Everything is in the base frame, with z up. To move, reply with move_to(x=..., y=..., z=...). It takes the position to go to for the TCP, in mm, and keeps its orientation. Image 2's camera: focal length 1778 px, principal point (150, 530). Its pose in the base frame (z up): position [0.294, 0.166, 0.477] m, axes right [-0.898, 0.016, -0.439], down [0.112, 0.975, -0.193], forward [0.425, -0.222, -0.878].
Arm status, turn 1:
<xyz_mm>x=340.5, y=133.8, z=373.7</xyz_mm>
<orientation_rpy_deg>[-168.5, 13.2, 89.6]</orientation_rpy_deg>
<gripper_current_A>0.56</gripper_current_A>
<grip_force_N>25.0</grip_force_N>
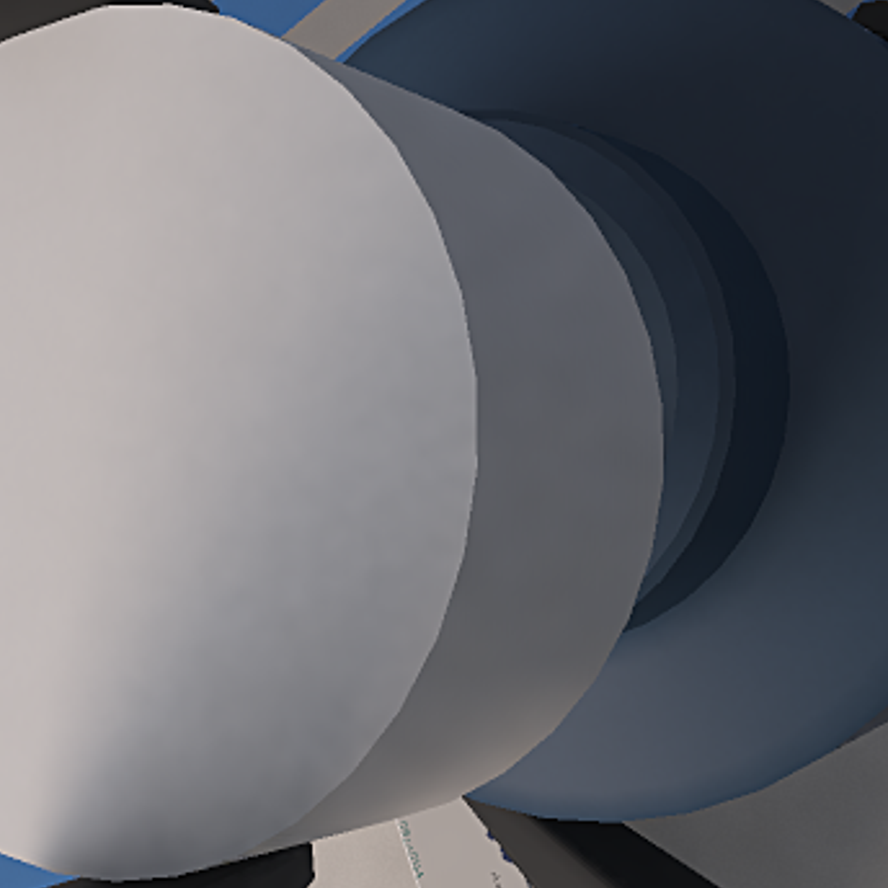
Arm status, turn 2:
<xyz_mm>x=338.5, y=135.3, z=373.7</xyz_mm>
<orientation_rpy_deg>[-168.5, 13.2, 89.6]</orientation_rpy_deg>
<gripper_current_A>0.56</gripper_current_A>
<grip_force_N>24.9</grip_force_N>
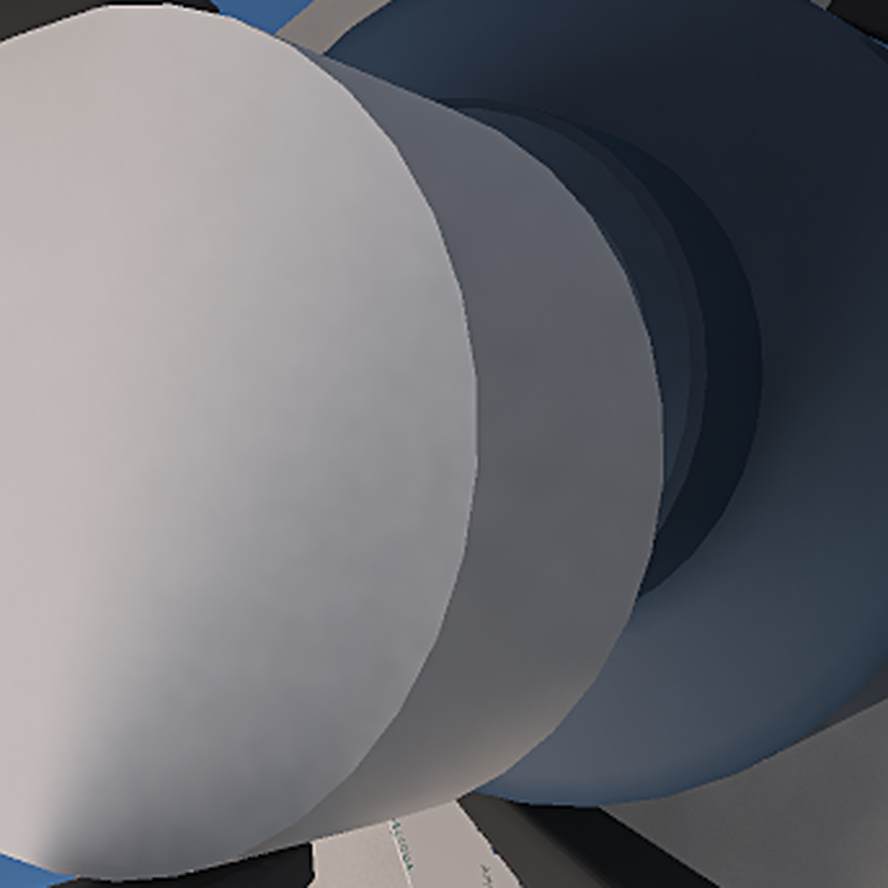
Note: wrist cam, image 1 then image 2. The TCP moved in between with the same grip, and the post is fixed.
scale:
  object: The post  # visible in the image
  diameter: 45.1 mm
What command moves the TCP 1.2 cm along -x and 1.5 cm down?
move_to(x=326.5, y=135.3, z=358.7)

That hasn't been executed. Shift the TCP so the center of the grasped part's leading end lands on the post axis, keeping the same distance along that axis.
move_to(x=341.6, y=128.7, z=374.6)

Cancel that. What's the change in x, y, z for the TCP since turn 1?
x=-2.0, y=1.5, z=0.0
